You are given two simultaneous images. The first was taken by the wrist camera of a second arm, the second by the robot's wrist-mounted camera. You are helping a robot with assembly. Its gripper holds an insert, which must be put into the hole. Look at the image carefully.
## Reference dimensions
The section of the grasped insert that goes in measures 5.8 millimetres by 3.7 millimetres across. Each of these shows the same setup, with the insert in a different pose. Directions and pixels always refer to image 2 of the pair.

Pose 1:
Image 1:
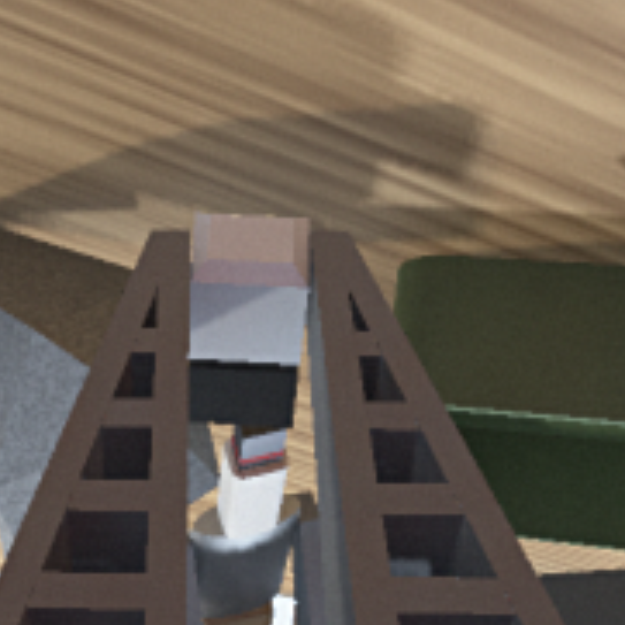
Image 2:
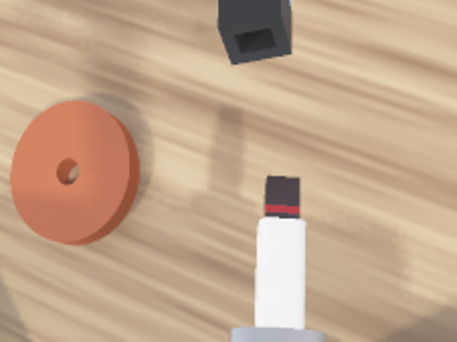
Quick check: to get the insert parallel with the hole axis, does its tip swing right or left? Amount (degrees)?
0°
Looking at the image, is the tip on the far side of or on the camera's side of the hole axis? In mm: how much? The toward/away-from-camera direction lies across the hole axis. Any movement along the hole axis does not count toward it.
Far side, 9.8 mm

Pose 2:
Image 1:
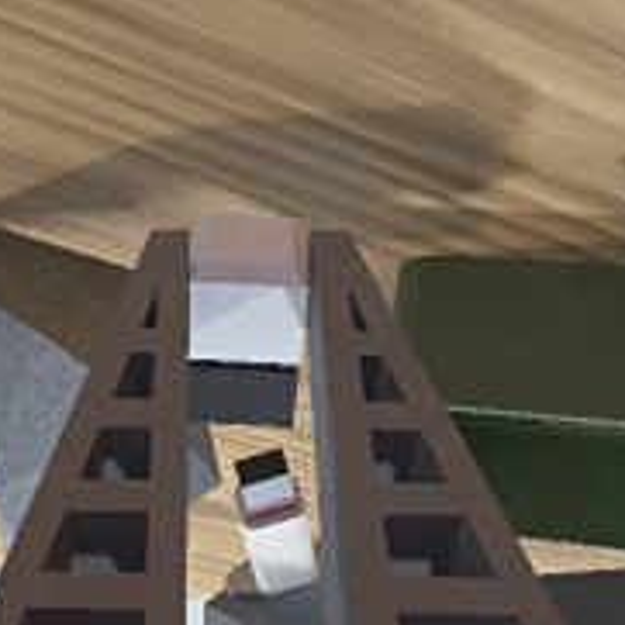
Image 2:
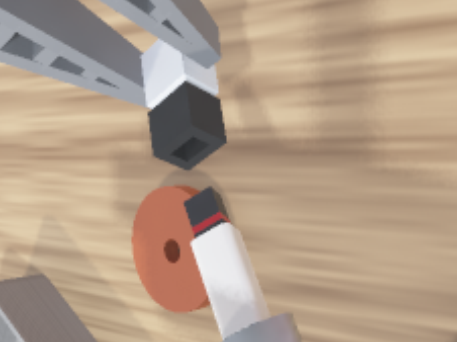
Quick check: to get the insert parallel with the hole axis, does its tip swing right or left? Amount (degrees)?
Right, 9°
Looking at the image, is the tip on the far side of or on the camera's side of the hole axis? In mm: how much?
Camera's side, 3.0 mm

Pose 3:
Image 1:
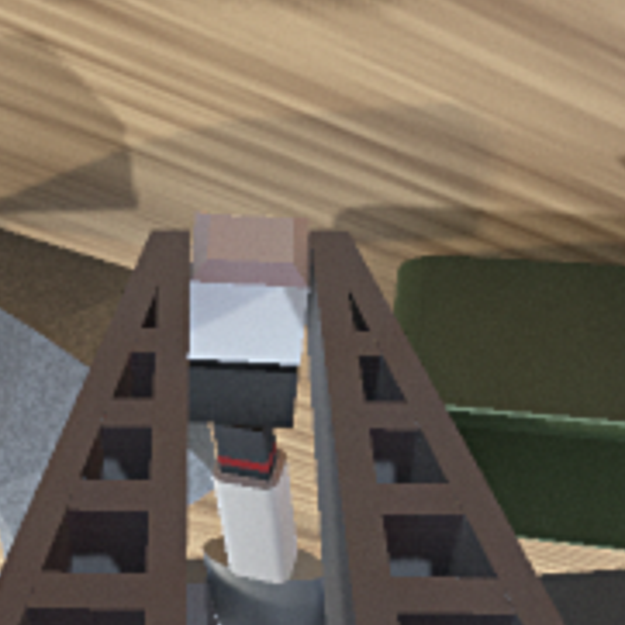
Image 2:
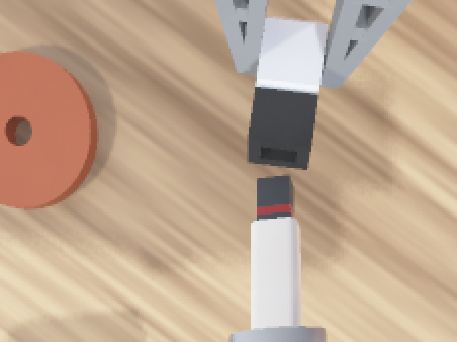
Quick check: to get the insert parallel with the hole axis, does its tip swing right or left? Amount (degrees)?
Right, 8°
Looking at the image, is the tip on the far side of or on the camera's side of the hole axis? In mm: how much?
Far side, 0.2 mm

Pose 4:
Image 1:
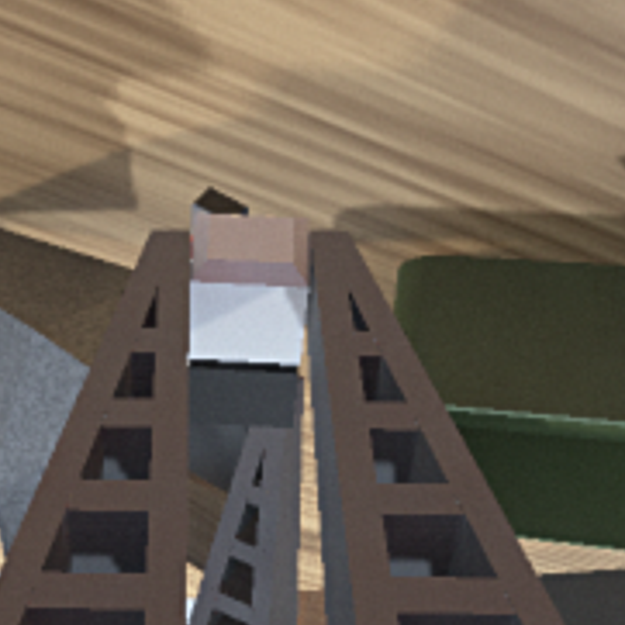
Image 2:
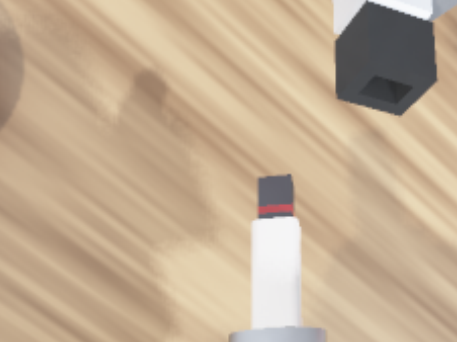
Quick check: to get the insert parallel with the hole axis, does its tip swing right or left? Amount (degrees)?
0°
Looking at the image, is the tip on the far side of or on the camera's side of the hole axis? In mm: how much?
Far side, 22.2 mm

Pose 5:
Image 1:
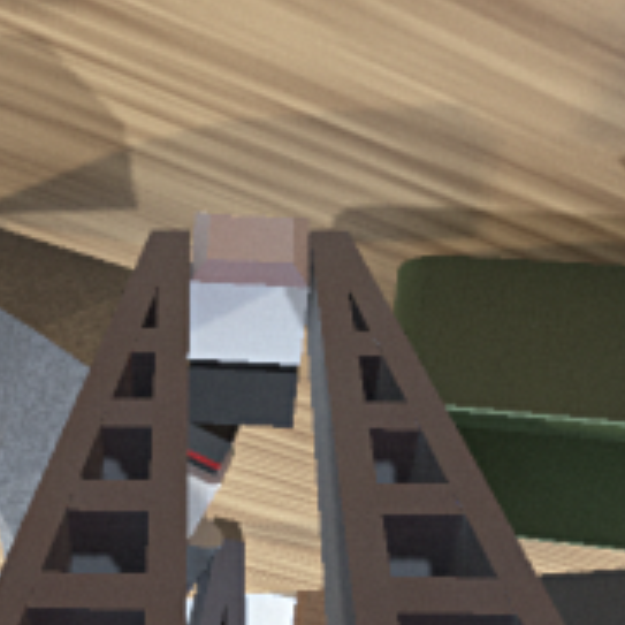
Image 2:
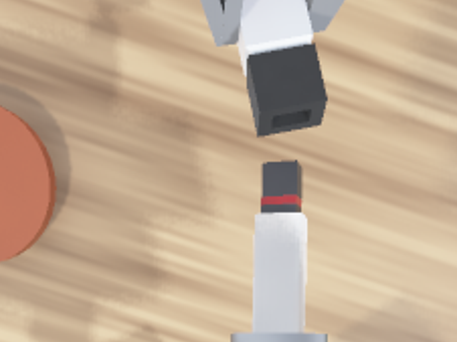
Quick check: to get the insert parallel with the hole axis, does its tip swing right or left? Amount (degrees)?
Left, 14°
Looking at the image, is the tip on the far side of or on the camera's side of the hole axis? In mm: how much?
Far side, 0.4 mm

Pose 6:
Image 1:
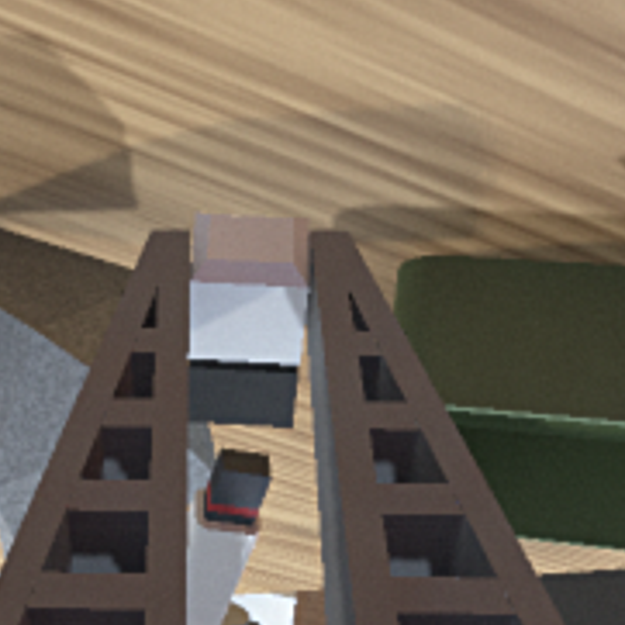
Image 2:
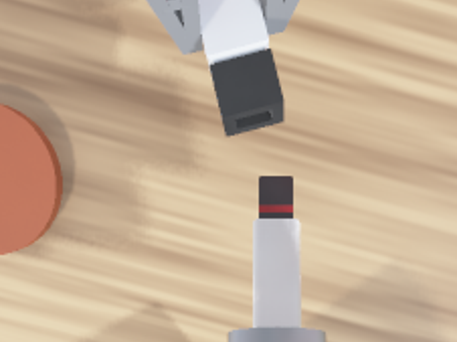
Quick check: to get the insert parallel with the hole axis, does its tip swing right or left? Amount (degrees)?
Left, 12°
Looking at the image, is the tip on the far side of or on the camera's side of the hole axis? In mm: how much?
Camera's side, 1.1 mm
